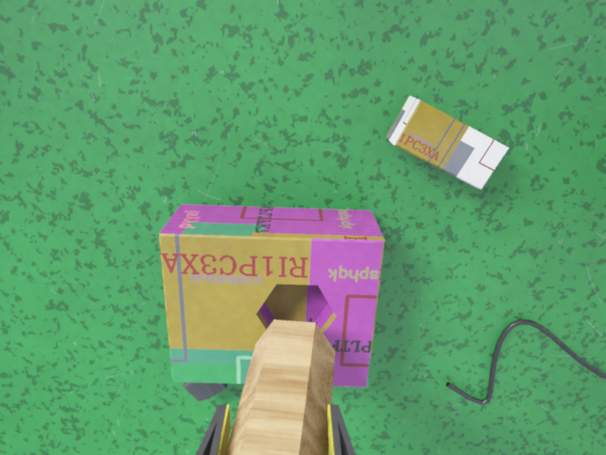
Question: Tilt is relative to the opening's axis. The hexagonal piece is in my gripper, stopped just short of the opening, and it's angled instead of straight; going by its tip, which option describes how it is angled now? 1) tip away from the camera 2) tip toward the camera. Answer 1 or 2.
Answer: 2

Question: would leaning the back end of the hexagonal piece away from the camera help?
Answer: no

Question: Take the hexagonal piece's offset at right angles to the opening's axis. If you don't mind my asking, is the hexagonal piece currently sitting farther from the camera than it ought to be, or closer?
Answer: farther

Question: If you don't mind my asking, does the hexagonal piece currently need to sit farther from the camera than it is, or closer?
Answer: closer

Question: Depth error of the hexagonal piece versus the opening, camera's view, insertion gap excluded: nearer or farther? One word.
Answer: farther

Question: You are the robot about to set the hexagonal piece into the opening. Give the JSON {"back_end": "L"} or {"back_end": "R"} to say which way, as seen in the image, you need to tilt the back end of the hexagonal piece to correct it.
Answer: {"back_end": "R"}

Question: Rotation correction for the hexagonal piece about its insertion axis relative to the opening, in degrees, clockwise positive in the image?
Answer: +2

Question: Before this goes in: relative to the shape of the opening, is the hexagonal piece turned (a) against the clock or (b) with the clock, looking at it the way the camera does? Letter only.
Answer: a
